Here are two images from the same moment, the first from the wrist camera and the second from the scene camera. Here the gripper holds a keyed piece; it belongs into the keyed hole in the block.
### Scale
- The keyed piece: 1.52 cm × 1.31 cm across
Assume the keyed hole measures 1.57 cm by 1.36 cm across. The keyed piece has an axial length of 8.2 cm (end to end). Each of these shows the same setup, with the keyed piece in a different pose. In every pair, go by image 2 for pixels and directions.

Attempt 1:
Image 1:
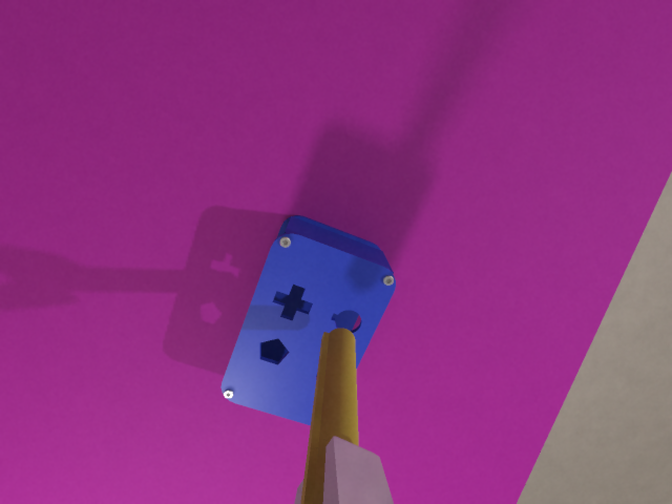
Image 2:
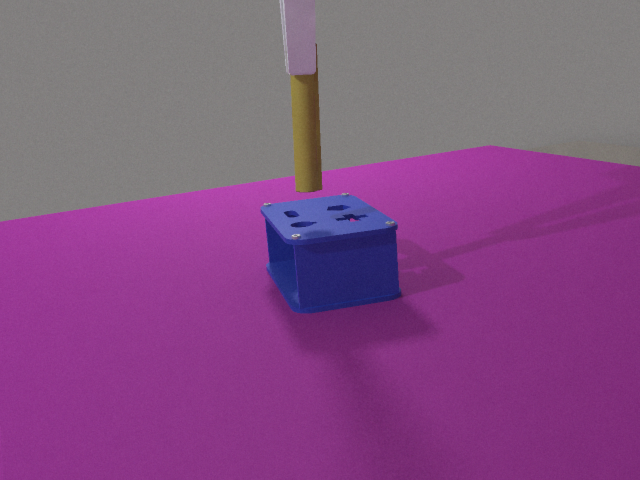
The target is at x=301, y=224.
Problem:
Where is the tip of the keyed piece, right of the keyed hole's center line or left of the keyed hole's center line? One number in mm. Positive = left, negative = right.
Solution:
-5
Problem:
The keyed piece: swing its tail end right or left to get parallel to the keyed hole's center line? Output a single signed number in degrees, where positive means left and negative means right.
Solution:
2
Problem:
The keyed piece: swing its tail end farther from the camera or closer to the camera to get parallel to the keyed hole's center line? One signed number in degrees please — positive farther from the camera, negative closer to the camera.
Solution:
-3
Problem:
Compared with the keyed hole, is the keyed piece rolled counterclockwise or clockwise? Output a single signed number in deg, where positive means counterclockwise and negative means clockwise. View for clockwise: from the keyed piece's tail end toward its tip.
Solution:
2
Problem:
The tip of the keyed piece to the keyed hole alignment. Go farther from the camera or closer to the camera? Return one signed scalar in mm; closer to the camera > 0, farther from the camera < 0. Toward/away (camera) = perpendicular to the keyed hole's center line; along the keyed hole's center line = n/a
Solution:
1
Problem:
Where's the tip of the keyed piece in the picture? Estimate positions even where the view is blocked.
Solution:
x=307, y=190
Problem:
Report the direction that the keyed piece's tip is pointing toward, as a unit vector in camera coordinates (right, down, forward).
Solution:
[0.04, 0.98, 0.21]

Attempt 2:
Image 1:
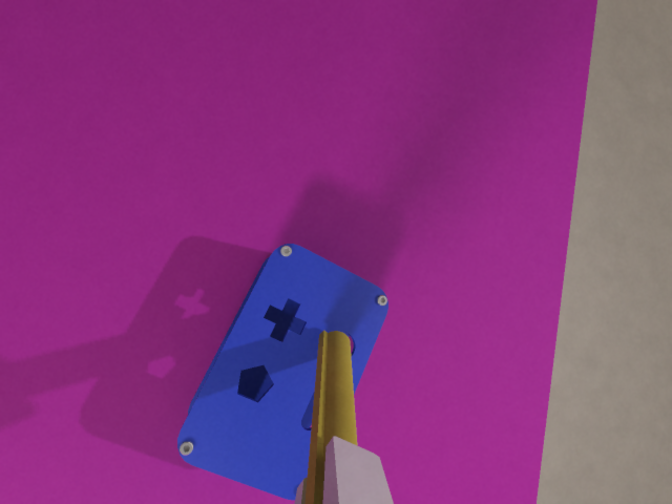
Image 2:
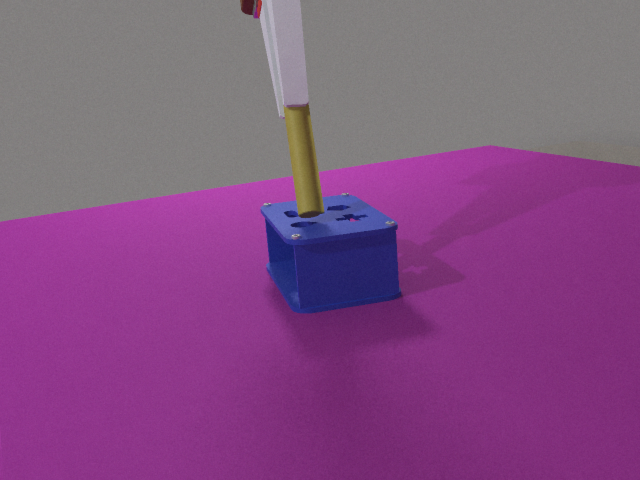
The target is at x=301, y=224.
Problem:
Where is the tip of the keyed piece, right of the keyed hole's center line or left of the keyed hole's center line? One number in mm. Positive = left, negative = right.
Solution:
-5
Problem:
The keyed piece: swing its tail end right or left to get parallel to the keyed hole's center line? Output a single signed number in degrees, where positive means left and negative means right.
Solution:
-3
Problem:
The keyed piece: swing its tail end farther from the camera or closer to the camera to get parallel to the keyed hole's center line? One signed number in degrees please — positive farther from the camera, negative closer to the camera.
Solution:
-30
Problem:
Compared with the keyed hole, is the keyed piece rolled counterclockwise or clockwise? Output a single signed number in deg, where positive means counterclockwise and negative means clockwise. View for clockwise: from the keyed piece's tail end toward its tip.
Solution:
-13
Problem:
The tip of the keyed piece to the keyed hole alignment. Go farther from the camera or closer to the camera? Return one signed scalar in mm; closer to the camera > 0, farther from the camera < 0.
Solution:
1
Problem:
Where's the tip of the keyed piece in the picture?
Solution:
x=309, y=214
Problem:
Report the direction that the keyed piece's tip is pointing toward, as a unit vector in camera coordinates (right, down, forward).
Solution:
[0.14, 0.96, -0.25]

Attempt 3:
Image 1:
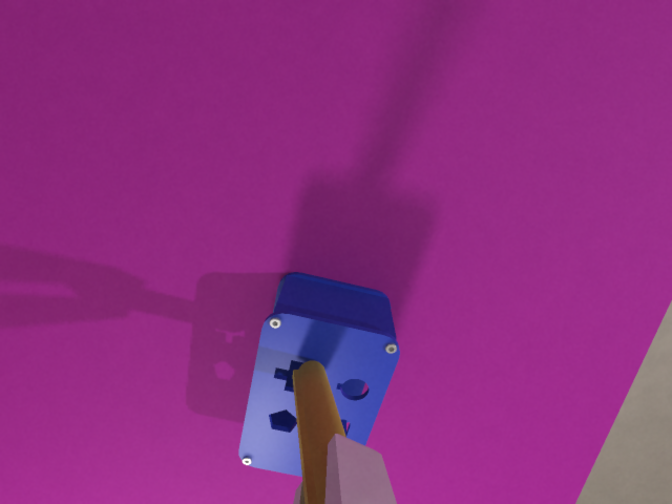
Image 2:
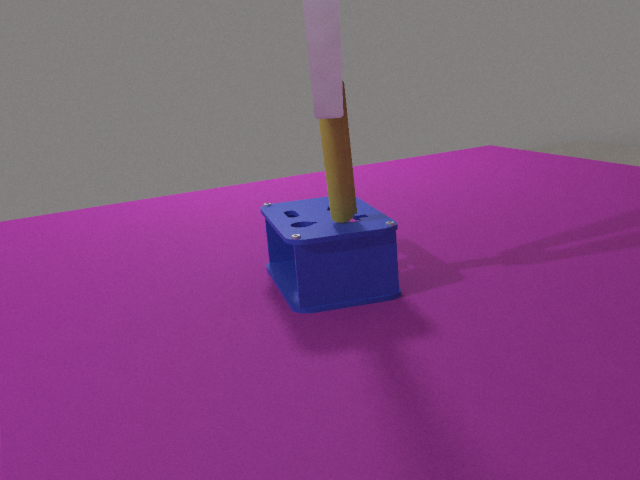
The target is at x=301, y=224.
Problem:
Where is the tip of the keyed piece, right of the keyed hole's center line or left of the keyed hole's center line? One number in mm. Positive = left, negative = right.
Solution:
-24
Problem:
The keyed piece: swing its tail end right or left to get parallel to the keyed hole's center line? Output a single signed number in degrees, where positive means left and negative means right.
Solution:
-3
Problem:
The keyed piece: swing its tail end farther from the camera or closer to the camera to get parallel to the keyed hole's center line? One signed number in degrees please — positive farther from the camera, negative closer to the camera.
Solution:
20
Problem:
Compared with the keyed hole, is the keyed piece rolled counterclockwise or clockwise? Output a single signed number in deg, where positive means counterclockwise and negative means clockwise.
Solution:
4
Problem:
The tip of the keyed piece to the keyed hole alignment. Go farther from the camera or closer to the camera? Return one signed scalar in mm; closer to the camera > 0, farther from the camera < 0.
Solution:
-1
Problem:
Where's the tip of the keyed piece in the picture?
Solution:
x=342, y=216
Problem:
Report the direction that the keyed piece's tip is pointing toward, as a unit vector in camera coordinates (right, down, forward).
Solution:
[0.11, 0.81, 0.58]

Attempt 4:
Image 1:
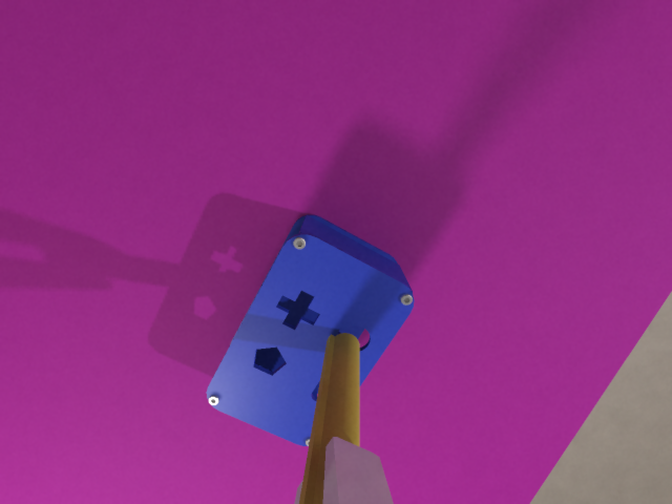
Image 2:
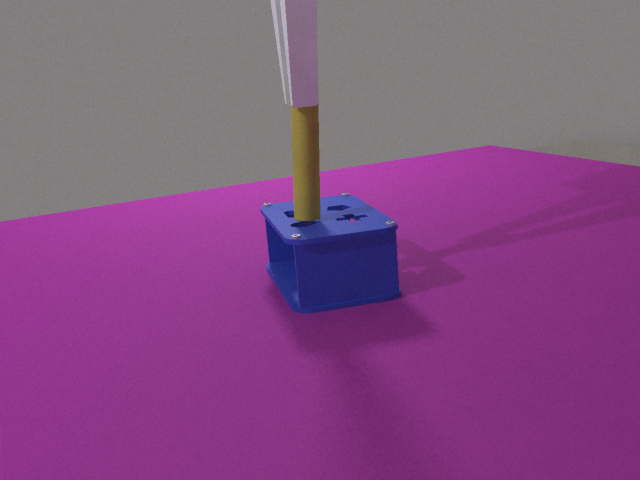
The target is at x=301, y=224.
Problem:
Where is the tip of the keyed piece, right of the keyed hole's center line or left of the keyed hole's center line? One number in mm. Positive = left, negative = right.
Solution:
-2
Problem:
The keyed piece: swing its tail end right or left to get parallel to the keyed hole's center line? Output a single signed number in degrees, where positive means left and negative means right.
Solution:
4
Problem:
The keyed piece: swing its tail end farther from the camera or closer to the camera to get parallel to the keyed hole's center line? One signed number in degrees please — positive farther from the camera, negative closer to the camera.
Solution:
-2
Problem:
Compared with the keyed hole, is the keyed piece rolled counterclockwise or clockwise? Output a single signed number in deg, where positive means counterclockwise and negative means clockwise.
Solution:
0
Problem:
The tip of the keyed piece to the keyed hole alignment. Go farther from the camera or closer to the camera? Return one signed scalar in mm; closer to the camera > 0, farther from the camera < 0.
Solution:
5
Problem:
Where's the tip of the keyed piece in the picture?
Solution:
x=305, y=219
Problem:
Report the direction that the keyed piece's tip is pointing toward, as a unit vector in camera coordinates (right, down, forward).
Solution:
[0.02, 0.97, 0.23]
